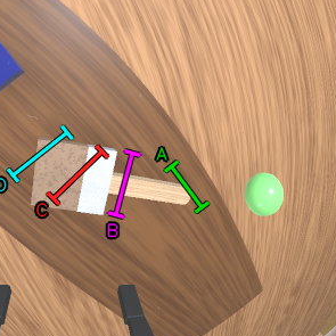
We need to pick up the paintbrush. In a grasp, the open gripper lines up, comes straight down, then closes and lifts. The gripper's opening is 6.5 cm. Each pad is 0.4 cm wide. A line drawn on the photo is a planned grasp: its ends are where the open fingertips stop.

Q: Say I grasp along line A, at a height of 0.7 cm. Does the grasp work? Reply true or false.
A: false
